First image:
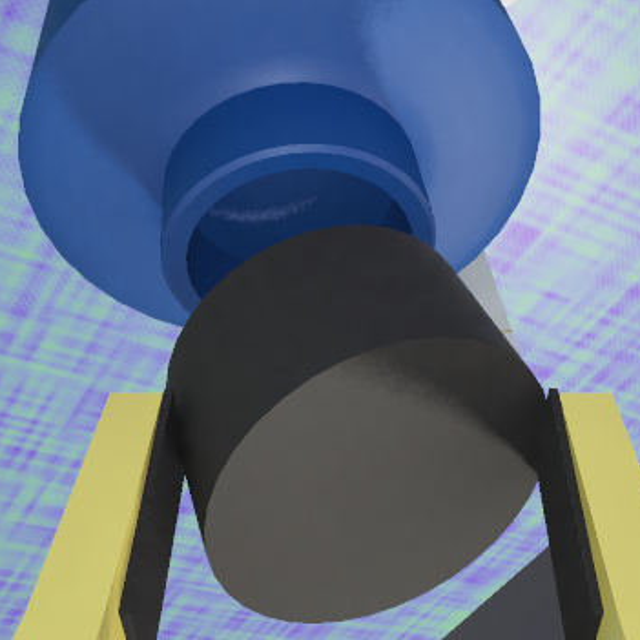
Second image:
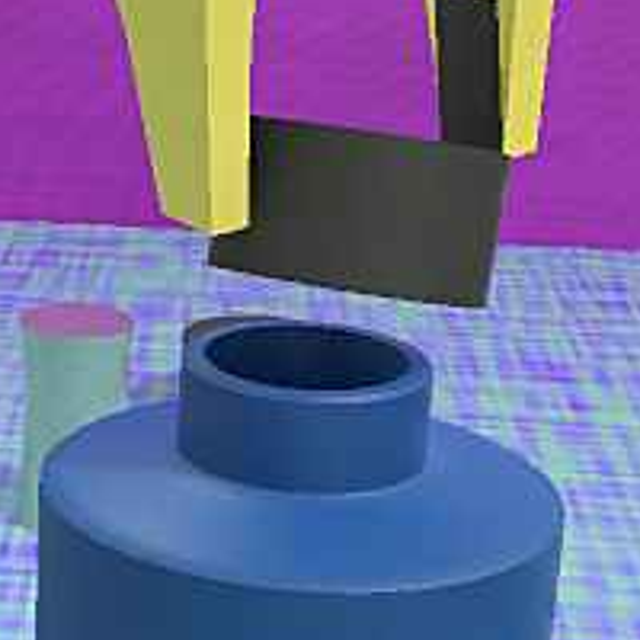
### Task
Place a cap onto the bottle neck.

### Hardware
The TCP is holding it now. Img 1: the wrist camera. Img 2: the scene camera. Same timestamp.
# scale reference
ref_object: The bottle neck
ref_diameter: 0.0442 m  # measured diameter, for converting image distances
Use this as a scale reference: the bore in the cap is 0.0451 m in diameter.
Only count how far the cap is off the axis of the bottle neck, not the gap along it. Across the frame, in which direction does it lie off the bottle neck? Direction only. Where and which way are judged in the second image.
right
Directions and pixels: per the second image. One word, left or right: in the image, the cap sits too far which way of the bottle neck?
right
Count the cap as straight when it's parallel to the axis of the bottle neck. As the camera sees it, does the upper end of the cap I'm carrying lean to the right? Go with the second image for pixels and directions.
Yes
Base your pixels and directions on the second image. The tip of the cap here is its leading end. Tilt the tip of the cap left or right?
Right
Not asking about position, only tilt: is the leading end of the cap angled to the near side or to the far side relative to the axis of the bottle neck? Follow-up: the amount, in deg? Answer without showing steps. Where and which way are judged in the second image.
near side, 14 degrees
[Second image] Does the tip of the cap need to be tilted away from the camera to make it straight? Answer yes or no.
yes
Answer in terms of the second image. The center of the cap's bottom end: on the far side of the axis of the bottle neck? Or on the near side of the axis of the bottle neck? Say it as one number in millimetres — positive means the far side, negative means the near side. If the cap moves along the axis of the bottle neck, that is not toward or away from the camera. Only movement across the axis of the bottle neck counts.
-5.0
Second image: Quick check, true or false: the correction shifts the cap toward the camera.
False
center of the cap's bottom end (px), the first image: [323, 359]
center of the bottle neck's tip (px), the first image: [301, 257]
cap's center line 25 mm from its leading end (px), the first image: [384, 482]
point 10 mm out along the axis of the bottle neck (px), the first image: [307, 303]
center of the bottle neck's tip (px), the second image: [306, 356]
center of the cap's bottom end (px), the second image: [343, 285]
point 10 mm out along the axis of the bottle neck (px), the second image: [310, 302]
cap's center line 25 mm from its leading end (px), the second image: [368, 141]
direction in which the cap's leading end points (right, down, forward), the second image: [-0.15, 0.99, 0.08]
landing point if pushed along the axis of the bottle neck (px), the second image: [338, 367]
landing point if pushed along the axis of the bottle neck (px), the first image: [314, 287]
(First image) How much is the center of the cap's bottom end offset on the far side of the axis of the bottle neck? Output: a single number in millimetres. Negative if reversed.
7.4
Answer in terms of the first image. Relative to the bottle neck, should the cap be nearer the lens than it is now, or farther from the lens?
Nearer
